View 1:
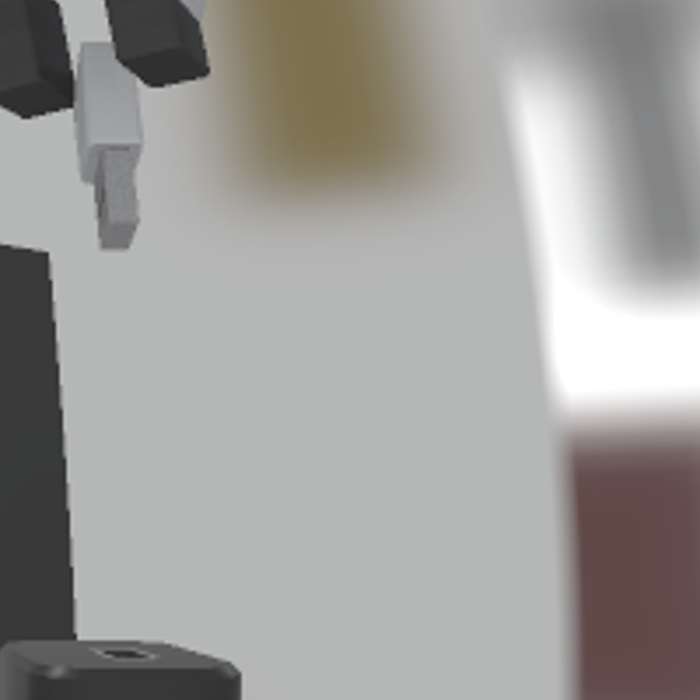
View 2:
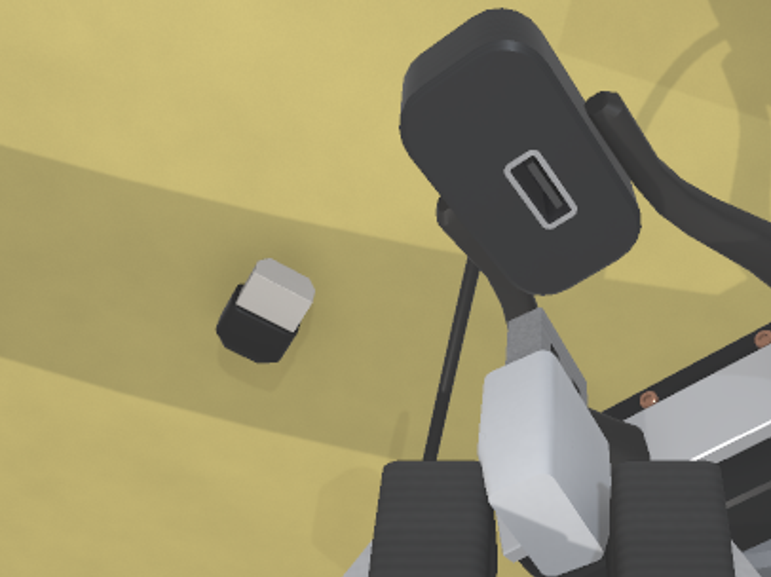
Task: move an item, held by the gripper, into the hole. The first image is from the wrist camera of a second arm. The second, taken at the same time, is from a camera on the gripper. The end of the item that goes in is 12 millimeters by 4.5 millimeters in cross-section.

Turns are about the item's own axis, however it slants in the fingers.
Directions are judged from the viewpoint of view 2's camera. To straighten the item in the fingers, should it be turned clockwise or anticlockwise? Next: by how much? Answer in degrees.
Clockwise, 27°
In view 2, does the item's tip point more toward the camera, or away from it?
Away
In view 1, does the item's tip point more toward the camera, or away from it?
Toward
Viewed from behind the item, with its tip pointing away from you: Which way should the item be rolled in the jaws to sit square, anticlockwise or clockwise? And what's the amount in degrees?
Clockwise, 27°
